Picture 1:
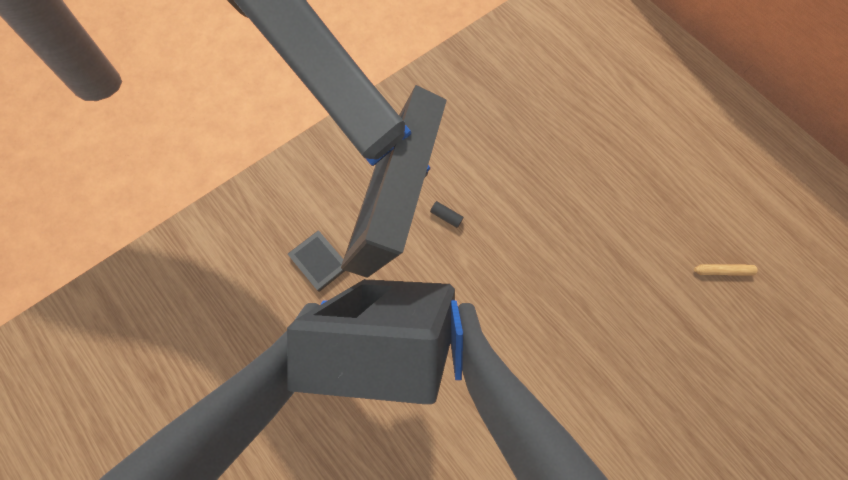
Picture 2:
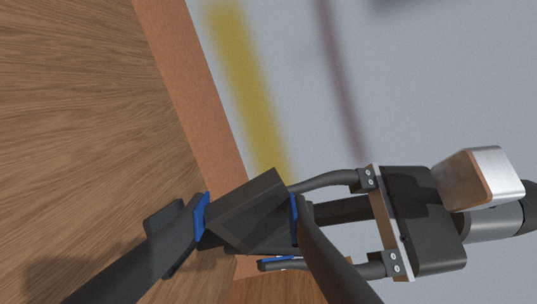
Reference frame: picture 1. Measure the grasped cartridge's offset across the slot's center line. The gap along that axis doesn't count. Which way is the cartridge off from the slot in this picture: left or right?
right
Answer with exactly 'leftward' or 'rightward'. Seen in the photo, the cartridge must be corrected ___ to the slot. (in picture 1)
leftward
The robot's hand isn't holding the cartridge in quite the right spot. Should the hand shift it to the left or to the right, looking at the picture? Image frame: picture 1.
It should shift it to the left.
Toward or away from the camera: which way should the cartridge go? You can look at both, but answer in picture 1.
Toward the camera
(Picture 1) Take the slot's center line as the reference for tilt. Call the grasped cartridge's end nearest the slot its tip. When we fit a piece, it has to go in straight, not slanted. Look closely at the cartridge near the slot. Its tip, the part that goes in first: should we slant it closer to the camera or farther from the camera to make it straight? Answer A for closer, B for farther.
B
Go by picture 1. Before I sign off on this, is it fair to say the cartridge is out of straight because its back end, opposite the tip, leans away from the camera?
Yes
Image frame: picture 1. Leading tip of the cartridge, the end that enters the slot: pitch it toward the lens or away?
Away
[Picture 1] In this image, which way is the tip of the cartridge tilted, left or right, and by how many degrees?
Left, 16 degrees
